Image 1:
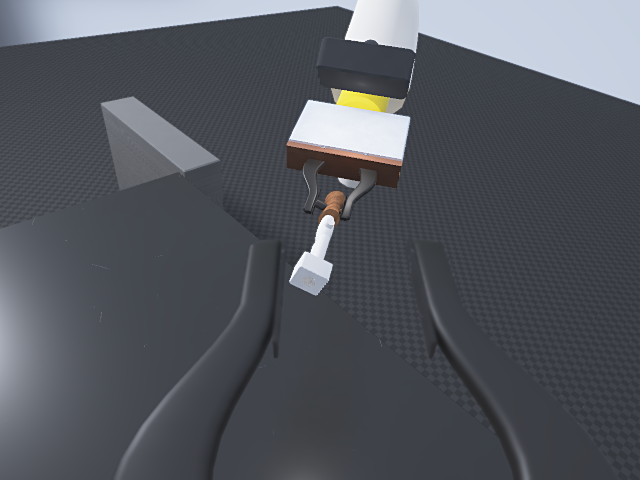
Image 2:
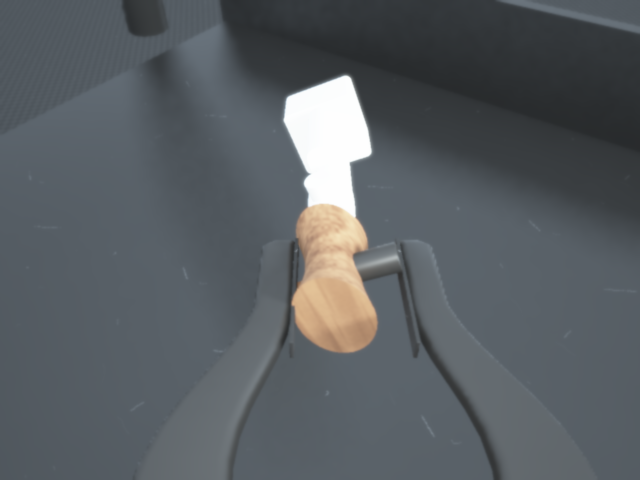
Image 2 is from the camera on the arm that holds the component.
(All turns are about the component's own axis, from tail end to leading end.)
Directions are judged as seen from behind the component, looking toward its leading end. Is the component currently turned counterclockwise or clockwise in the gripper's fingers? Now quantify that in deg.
Counterclockwise, 21°
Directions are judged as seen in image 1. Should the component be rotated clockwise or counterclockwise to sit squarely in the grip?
Counterclockwise
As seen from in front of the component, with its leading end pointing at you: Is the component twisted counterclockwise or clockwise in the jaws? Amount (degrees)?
Clockwise, 21°
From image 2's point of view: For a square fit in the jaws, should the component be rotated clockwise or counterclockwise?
Clockwise
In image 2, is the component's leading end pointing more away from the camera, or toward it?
Away
